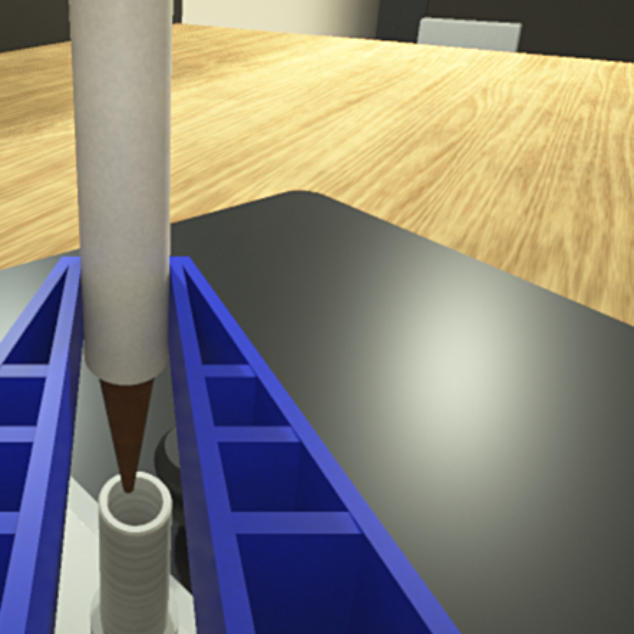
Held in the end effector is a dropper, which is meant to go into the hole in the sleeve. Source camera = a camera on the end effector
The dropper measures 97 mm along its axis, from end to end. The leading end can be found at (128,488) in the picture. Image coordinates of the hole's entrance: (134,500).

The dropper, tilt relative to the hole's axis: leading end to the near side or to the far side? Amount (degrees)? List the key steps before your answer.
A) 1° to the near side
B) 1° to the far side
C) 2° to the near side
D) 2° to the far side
Leading end at (128,488)
50 mm back along its center line: (124,232)
If it were straight, that would be at (128,227)
The difference has a component of 5.3 px to the near side
At about 3.0 px/mm, that's 5.3 / 3.0 = 1.8 mm
Its upper end leans asin(1.8 / 50) = 2° that way, so its leading end points to the far side
Answer: D

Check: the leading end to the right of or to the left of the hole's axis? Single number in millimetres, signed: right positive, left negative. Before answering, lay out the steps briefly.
Leading end at (128,488), hole at (134,500)
Gap along the axis ≈ 6.4 mm
Pushed straight in, it lands at (128,516)
Its miss has a component of 6.4 px left
Scale that way ≈ 5.55 px/mm
Offset = 6.4 / 5.55 = 1.2 mm
Answer: -1.2

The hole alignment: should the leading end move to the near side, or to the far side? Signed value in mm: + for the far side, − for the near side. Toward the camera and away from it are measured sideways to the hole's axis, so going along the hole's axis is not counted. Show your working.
Leading end at (128,488), hole at (134,500)
Gap along the axis ≈ 6.4 mm
Pushed straight in, it lands at (128,516)
Its miss has a component of 16.4 px to the near side
Scale that way ≈ 4.92 px/mm
Offset = 16.4 / 4.92 = 3.3 mm
Answer: 3.3

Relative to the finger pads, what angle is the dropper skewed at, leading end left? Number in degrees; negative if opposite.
-1

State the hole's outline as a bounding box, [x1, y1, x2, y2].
[106, 476, 163, 526]

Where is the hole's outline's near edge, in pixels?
(134,526)
